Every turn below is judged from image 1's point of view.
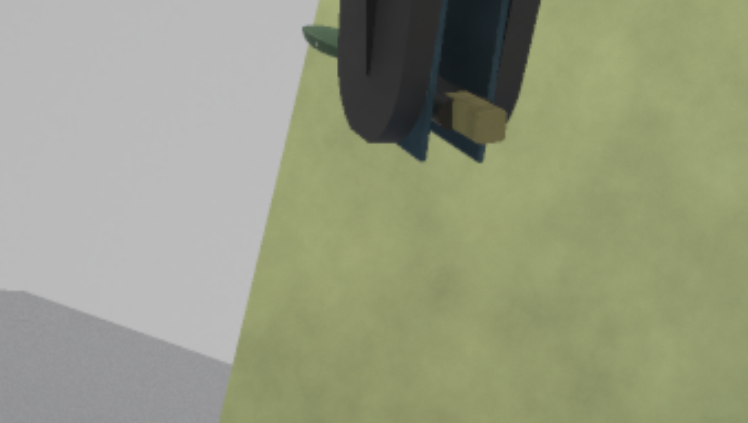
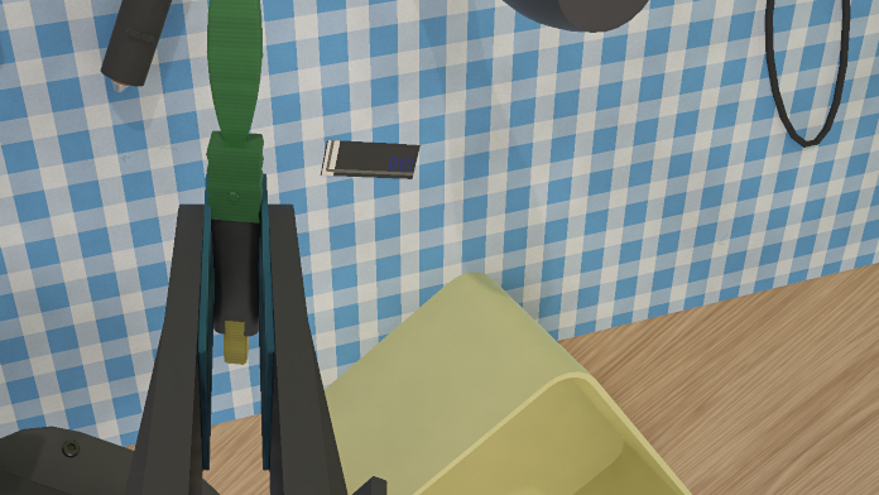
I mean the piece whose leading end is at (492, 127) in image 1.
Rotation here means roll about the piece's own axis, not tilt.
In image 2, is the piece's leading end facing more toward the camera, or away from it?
Away
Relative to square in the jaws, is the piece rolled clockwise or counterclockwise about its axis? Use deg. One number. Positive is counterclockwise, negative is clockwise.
7
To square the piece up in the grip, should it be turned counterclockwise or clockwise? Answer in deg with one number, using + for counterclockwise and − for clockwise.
-7
